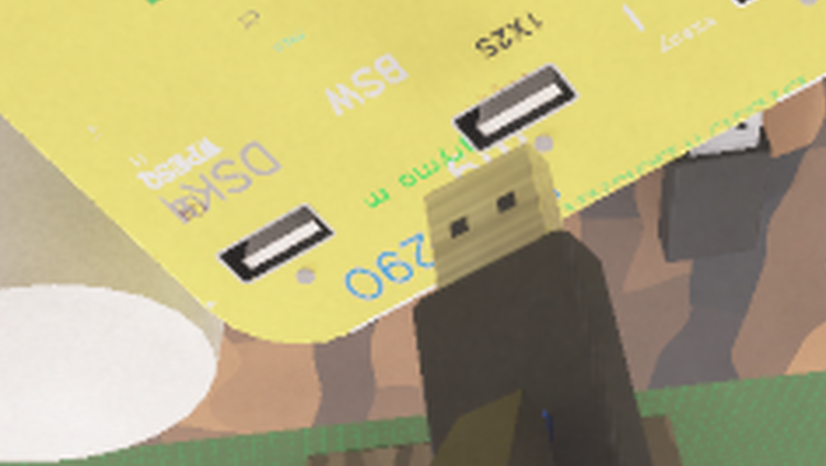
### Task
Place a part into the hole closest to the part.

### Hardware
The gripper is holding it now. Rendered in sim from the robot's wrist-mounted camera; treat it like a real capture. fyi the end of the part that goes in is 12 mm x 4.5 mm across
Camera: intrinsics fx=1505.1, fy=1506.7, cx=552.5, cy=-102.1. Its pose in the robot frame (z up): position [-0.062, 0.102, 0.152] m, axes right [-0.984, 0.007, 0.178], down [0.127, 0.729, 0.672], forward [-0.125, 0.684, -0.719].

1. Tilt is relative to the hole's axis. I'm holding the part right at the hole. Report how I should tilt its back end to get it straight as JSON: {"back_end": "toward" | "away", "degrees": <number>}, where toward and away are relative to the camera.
{"back_end": "toward", "degrees": 12}

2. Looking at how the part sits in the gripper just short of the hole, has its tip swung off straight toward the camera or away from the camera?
Its tip has swung 12° toward the camera.

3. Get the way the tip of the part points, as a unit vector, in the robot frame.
[0.01, 0.04, -1.00]

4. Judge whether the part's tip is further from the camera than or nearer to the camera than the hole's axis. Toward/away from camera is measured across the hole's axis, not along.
further

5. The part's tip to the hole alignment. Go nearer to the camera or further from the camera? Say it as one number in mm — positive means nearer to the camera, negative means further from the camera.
1.6

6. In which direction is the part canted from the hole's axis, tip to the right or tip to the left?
left

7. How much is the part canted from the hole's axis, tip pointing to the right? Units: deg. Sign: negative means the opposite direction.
-11

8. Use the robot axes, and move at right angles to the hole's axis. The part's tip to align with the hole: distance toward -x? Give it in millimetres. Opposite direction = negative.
2.7

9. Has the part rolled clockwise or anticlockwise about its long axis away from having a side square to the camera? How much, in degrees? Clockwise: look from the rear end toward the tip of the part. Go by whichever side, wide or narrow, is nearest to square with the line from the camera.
anticlockwise, 24 degrees

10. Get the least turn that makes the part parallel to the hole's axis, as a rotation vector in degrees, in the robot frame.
[13, 10, 0]

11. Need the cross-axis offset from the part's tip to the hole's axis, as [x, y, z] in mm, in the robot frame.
[-2.7, -1.4, 0.1]

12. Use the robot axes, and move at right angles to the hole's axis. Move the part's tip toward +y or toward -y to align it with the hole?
-y
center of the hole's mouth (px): (514, 108)
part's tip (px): (485, 178)
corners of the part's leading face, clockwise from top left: (421, 194), (526, 139), (549, 162), (446, 216)
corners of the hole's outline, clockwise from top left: (452, 120), (550, 64), (577, 96), (479, 151)
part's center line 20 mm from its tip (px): (520, 357)
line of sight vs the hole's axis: 36 degrees
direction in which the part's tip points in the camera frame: [-0.19, -0.64, 0.74]

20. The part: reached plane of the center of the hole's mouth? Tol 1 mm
no
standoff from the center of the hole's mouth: 9.4 mm
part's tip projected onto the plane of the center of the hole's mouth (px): (488, 120)
